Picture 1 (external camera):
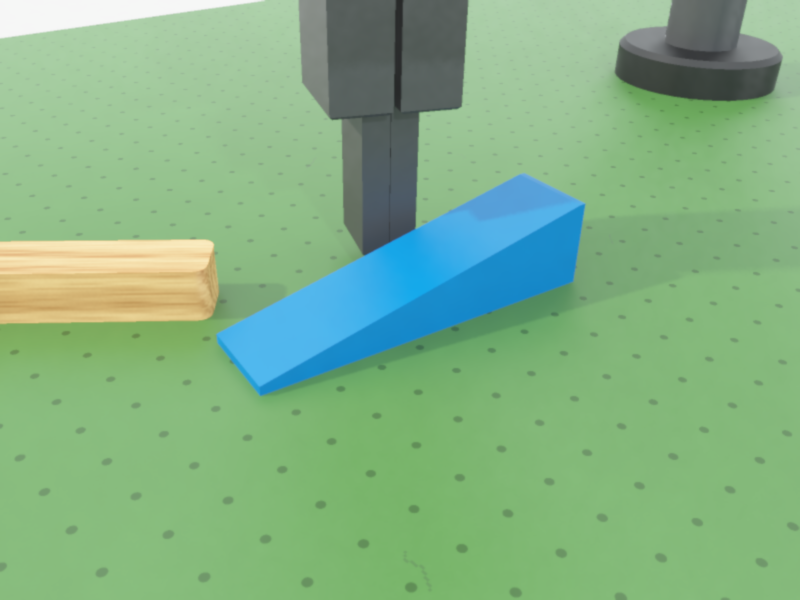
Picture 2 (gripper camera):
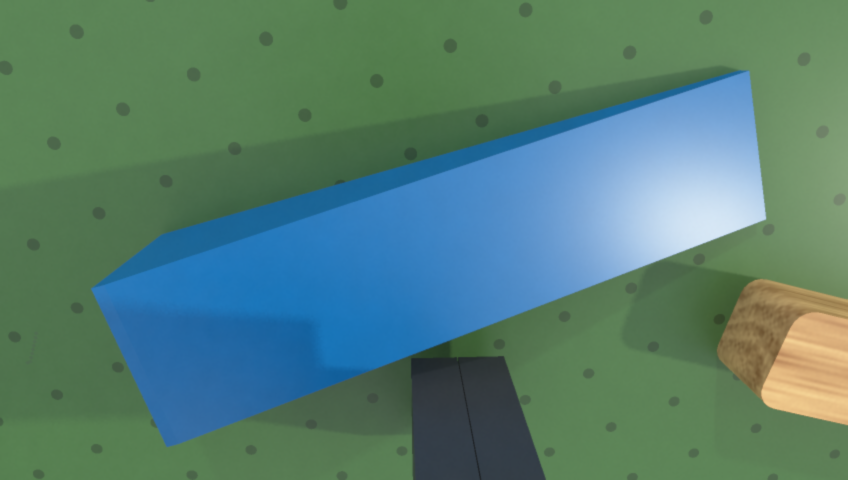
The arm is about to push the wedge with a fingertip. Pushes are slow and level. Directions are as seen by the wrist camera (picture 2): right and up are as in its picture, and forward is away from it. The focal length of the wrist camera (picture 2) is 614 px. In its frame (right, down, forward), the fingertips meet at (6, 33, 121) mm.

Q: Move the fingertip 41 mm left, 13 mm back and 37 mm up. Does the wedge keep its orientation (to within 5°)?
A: No
